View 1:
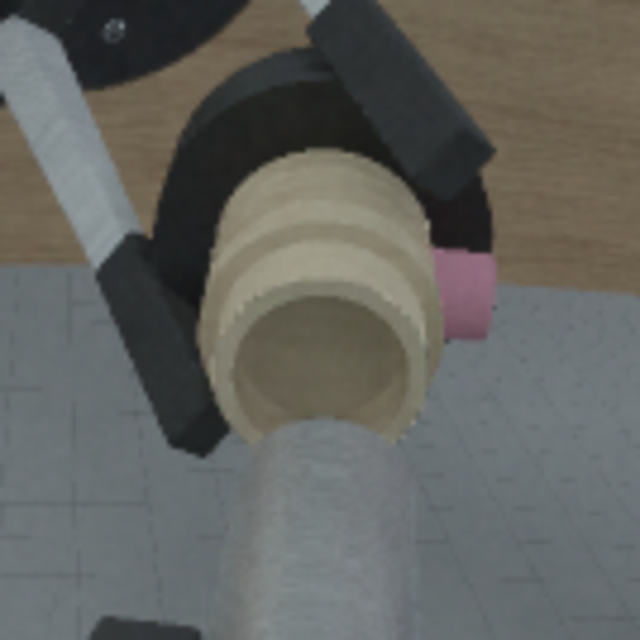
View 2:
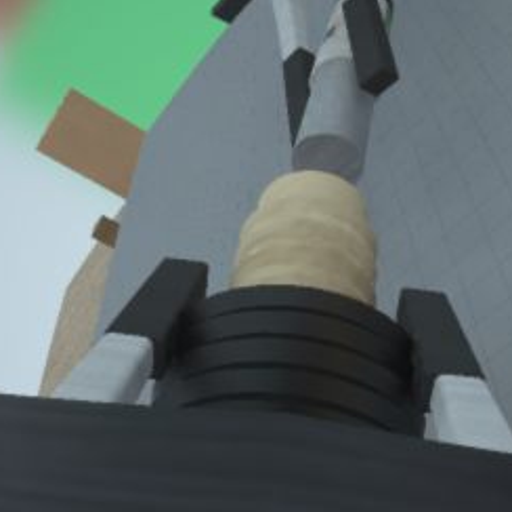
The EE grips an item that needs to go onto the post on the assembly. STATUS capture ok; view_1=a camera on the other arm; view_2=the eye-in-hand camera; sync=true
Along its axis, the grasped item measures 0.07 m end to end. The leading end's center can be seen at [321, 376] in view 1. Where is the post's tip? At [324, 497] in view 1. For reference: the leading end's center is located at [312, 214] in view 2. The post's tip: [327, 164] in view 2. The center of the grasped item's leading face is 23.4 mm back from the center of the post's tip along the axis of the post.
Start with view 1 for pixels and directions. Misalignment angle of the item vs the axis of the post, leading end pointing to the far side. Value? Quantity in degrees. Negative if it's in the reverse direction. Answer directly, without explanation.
-3
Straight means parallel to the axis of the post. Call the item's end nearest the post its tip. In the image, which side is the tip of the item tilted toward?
Right
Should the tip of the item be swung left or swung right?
It should be swung left.
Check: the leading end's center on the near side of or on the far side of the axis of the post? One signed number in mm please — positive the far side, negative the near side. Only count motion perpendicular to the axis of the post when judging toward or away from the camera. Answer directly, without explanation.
-1.9
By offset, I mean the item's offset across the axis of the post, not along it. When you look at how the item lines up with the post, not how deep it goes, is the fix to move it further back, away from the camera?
Yes
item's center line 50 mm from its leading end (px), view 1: [323, 232]
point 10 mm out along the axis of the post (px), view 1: [328, 449]
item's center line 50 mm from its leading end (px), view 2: [290, 393]
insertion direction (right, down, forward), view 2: [0.11, -0.75, 0.66]
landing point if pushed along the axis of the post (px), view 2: [326, 156]
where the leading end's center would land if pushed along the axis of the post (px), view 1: [310, 481]
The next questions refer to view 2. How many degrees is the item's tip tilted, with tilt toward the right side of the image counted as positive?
-4°
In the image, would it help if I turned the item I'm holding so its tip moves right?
Yes
